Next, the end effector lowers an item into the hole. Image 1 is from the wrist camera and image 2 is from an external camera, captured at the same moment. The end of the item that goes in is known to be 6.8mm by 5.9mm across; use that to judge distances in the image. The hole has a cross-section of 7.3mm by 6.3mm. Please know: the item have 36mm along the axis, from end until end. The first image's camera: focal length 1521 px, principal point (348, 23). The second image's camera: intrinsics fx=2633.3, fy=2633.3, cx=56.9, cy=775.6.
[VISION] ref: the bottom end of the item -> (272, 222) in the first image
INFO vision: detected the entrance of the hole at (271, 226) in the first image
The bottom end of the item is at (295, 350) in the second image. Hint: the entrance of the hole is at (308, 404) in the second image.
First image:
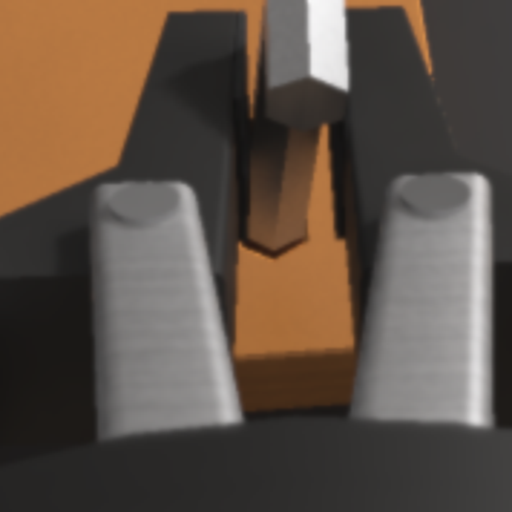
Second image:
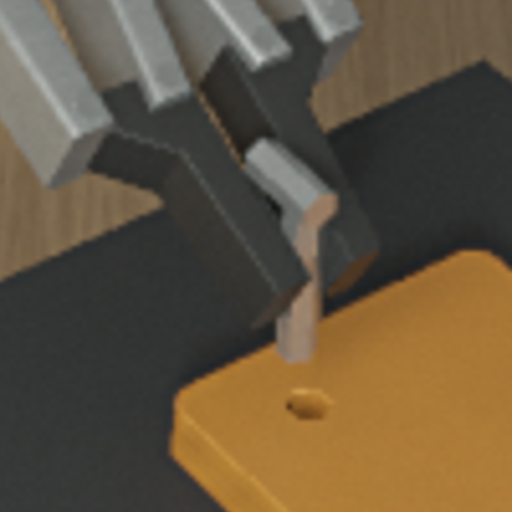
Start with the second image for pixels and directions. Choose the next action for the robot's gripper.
Swing the item's top 4.0° to the right and 3.7° away from the viewer, pivoting on its leading end. Twist it 2.6° anticlockwise, as seen from its top. Move the item 3.6 mm to the right and 3.4 mm toward the viewer. Then guide it straight in.
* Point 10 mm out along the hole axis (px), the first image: (269, 168)
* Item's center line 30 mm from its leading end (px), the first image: (299, 14)
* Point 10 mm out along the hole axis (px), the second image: (316, 359)
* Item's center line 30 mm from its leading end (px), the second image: (305, 212)
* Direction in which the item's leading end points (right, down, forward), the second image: [0.03, 0.57, 0.82]
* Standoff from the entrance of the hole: 8.0 mm
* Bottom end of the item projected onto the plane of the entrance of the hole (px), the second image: (289, 386)
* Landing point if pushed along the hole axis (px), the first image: (274, 268)
